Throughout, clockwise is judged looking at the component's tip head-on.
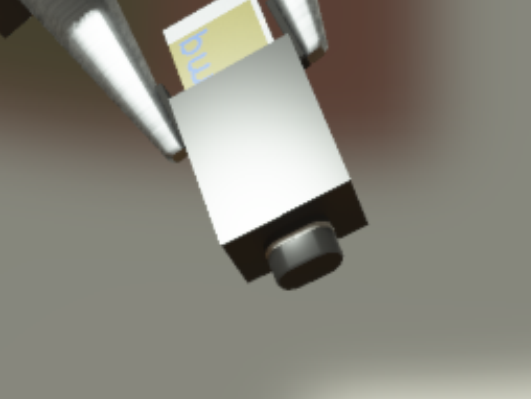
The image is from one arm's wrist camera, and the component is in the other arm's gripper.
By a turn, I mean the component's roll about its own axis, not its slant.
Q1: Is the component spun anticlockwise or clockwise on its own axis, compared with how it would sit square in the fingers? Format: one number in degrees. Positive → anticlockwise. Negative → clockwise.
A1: -6
